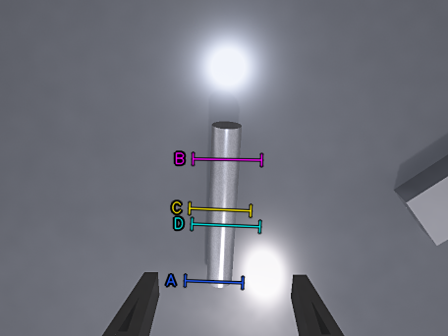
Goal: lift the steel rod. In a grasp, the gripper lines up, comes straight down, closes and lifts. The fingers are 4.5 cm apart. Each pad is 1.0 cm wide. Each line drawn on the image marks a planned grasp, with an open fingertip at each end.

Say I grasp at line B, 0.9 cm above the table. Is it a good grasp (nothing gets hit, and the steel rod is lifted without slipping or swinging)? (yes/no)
yes
